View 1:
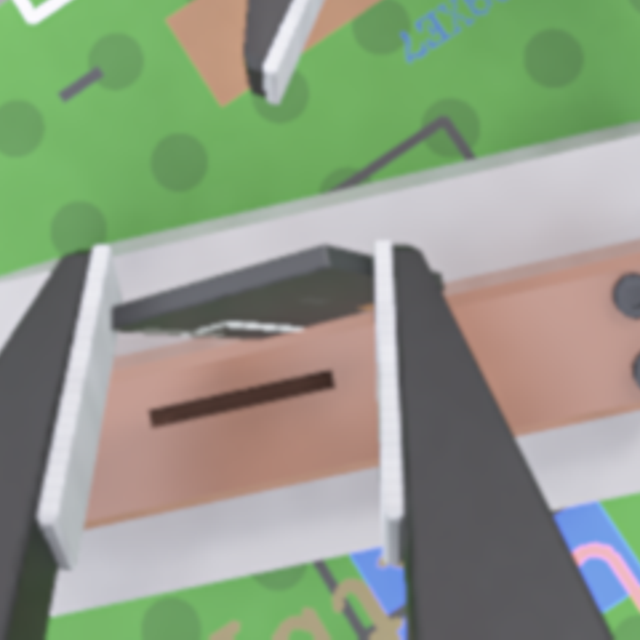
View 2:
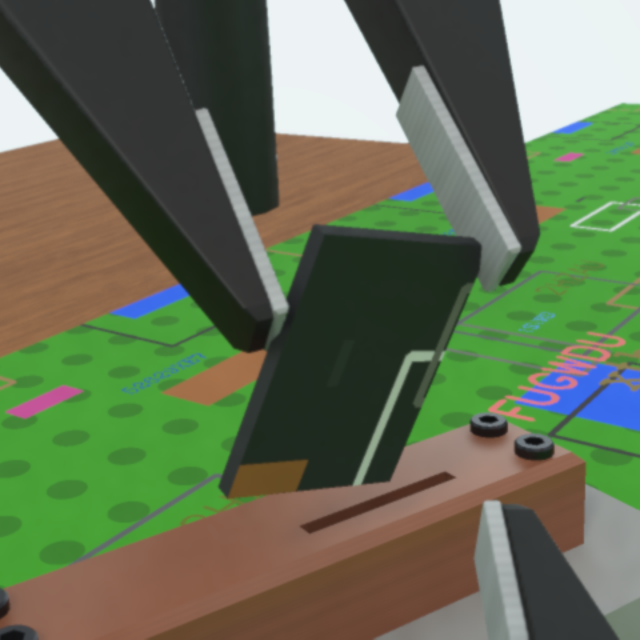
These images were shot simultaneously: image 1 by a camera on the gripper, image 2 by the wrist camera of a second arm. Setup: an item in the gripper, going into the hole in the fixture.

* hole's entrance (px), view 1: (241, 399)
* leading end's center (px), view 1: (349, 307)
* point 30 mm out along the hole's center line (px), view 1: (185, 471)
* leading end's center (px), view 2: (307, 485)
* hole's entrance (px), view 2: (380, 501)
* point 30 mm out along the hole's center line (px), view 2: (374, 284)
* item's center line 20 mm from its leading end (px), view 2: (367, 334)
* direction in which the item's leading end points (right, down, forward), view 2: [-0.31, 0.89, 0.34]
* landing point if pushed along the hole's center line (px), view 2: (312, 578)
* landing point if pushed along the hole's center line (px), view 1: (357, 292)
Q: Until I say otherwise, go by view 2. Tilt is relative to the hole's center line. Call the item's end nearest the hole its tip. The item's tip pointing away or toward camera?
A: away
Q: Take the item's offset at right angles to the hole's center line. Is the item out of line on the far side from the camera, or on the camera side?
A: On the camera side, 18.0 mm.
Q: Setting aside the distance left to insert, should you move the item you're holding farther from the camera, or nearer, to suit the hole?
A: Farther
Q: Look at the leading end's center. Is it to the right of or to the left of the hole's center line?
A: left
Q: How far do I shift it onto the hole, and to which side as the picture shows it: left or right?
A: 8.8 mm to the right
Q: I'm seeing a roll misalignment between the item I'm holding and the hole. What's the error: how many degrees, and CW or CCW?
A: 2.2° CCW
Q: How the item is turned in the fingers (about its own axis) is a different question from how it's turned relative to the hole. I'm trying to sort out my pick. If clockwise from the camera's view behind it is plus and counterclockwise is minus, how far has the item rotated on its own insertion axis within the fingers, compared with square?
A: -11.3°
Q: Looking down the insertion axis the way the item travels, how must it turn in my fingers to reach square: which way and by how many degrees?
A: Clockwise, 11.3 degrees
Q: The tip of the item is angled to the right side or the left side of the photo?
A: It is angled to the left side.
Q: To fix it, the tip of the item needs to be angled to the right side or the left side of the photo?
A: It needs to be angled to the right side.
